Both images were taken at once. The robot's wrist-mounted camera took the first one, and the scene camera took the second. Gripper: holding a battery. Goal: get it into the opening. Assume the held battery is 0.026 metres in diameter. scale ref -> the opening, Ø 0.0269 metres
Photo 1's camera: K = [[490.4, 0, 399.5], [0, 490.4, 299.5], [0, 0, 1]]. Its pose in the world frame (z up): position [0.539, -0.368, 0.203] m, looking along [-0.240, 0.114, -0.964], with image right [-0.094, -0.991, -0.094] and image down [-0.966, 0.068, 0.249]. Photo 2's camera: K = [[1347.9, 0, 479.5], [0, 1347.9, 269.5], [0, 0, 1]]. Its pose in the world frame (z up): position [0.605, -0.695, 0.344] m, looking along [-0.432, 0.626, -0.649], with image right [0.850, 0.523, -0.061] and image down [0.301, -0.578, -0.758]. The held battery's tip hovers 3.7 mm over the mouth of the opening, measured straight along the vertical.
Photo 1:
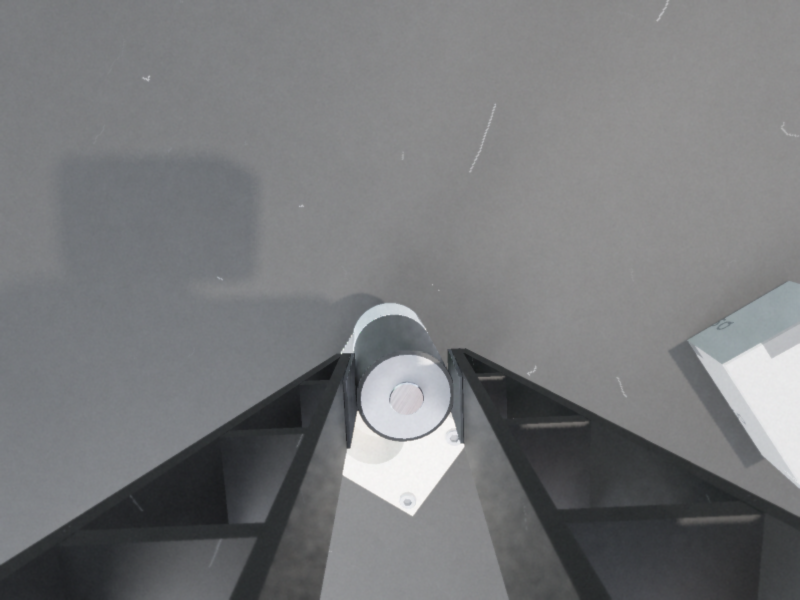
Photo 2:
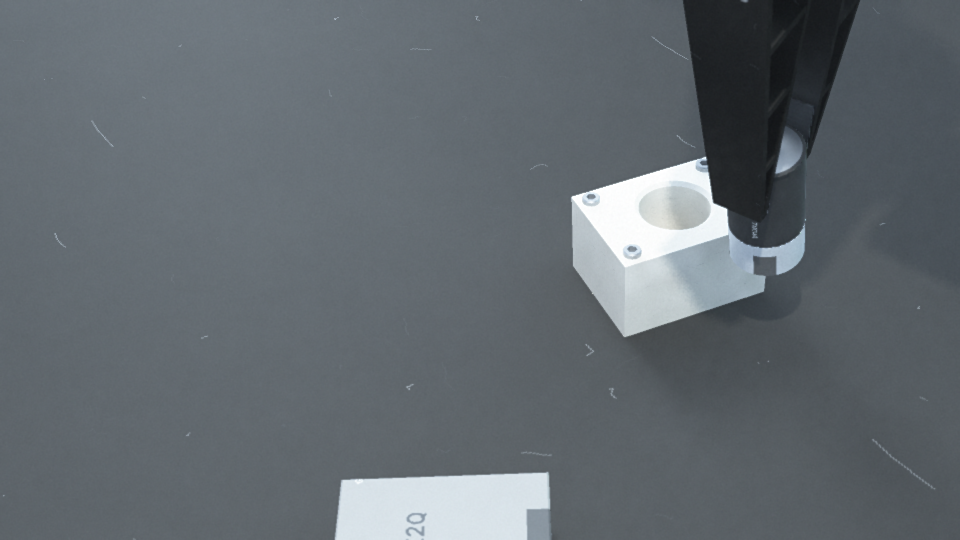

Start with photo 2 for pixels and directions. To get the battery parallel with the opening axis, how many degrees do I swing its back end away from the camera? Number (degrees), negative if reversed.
11
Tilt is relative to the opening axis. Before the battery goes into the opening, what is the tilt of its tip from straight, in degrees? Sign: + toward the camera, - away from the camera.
-11°
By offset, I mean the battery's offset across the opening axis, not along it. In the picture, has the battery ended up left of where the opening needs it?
No
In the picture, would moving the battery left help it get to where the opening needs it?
Yes
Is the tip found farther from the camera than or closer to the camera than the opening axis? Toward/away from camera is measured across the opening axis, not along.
closer
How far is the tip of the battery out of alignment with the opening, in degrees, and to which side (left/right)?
4 degrees, right
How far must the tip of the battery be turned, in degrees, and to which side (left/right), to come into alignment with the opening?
4 degrees, left
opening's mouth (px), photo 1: [370, 435]
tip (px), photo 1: [389, 338]
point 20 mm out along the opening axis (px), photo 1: [361, 465]
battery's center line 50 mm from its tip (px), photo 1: [406, 397]
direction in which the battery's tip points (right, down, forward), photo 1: [-0.11, -0.23, 0.97]
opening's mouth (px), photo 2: [674, 204]
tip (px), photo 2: [766, 247]
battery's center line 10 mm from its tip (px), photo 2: [766, 229]
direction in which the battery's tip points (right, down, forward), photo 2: [0.17, 0.63, 0.76]
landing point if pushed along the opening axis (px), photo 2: [765, 255]
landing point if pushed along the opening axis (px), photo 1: [390, 334]
